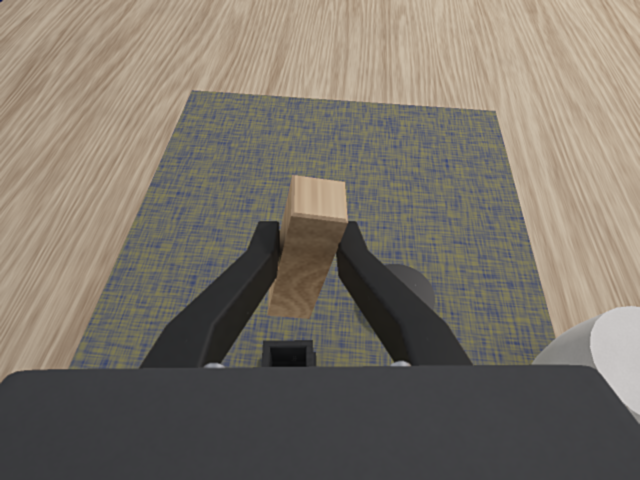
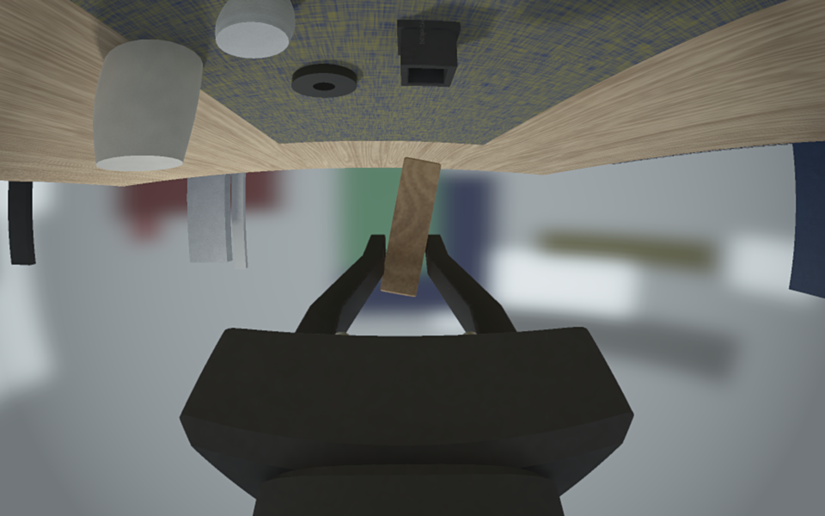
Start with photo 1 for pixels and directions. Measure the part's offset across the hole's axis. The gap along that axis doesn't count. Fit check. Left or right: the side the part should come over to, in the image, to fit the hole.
Left
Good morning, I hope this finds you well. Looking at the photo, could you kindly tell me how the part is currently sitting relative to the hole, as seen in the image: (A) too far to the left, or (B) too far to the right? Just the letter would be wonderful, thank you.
B
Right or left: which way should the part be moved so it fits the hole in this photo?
left
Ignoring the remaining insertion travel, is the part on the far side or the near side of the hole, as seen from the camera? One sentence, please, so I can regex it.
It is on the far side.
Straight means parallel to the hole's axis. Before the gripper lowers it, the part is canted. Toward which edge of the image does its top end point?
Right
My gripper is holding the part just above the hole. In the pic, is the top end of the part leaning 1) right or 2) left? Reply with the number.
1
